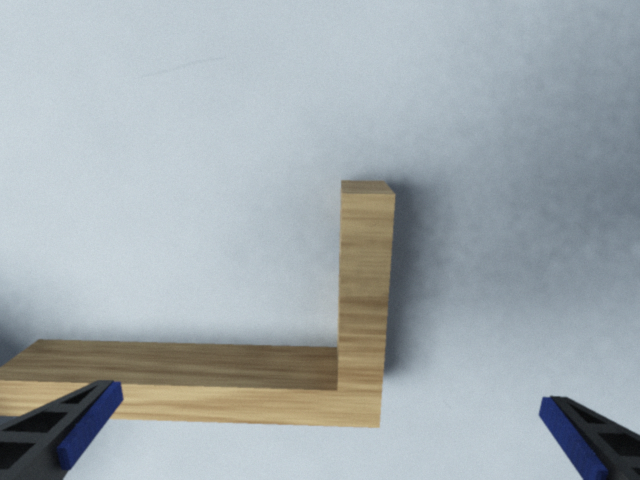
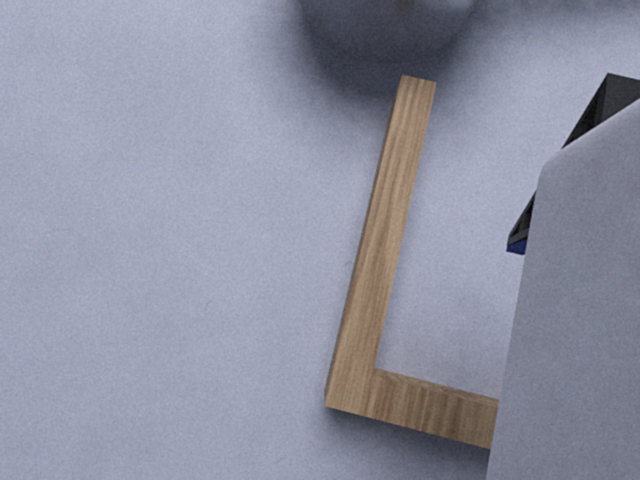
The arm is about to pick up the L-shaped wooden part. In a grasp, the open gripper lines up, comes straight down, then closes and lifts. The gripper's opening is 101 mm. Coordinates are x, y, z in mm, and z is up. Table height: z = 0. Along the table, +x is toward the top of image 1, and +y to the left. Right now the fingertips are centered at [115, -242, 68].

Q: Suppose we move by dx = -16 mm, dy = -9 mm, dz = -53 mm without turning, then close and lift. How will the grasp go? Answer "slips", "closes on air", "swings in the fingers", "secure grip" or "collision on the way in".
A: secure grip

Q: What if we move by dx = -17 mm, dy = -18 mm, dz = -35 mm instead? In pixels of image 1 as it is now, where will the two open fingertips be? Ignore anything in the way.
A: [234, 363] and [531, 374]
